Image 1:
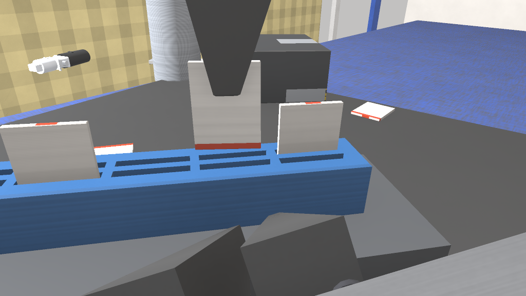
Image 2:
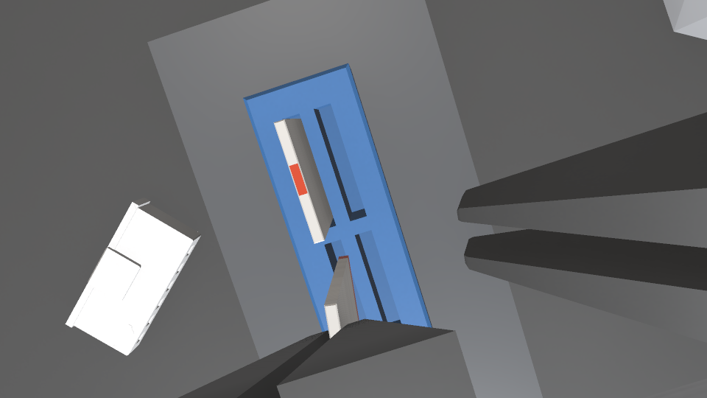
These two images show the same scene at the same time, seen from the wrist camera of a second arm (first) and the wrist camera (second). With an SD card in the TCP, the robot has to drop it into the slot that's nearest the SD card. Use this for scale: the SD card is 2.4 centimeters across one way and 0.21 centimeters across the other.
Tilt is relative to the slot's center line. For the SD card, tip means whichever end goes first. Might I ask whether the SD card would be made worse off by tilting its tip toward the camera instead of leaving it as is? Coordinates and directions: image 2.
Yes

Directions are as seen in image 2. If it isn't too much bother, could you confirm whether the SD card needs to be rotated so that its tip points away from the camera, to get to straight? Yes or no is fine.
Yes

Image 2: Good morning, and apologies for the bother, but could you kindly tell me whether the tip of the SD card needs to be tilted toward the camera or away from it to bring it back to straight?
Away

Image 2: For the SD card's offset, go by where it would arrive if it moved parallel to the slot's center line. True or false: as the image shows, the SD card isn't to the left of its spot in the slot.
True

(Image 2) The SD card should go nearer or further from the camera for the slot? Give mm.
Nearer, 2 mm.

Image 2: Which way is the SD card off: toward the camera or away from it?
Away from the camera, 2 mm.

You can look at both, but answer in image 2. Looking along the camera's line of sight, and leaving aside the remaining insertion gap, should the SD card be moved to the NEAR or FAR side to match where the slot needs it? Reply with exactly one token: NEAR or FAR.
NEAR

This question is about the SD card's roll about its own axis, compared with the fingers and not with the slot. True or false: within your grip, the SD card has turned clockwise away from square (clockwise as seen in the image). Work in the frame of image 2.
True

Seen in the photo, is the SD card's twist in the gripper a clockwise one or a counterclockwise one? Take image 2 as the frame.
It's a clockwise twist.

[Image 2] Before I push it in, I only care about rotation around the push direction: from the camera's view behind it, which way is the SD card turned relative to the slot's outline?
Clockwise

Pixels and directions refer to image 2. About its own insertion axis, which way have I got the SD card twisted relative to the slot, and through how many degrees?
Clockwise, through 9 degrees.

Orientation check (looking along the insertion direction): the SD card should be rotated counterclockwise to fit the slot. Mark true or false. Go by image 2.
True
